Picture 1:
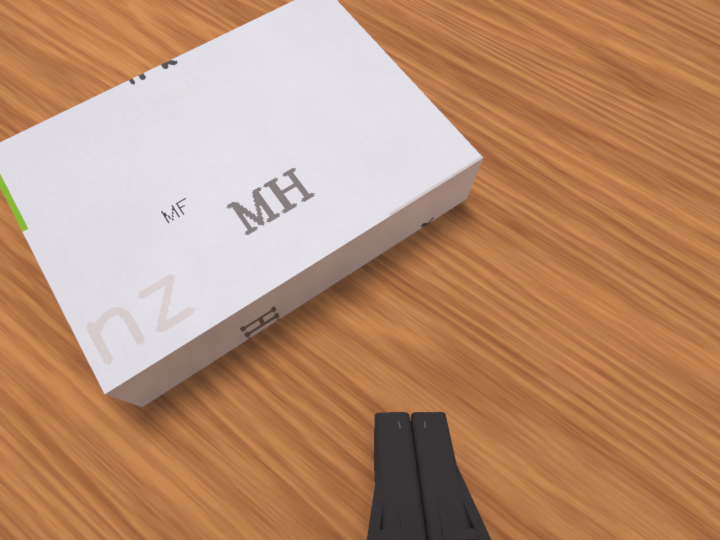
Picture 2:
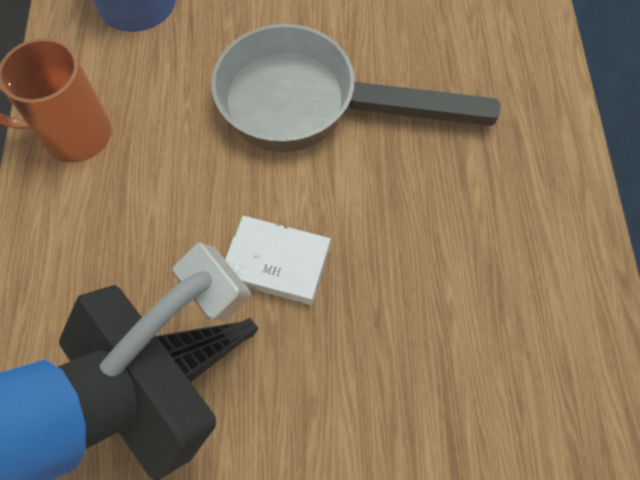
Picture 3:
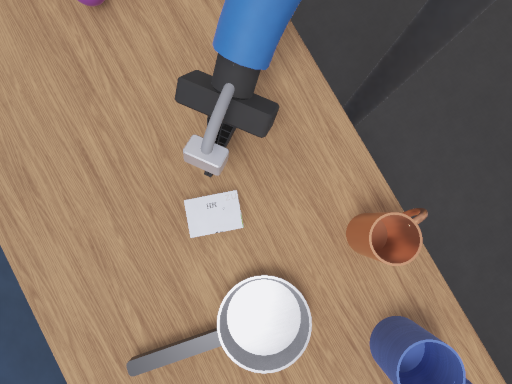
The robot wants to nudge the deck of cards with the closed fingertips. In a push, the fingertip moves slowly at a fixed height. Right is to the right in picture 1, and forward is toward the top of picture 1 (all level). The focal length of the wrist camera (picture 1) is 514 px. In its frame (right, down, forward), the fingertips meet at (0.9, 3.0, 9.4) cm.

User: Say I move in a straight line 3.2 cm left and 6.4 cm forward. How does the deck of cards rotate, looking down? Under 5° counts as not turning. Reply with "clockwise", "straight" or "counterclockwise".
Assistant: counterclockwise

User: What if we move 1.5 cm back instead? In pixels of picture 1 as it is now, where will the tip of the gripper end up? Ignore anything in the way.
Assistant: (411, 529)

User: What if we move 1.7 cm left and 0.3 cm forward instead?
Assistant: (316, 417)
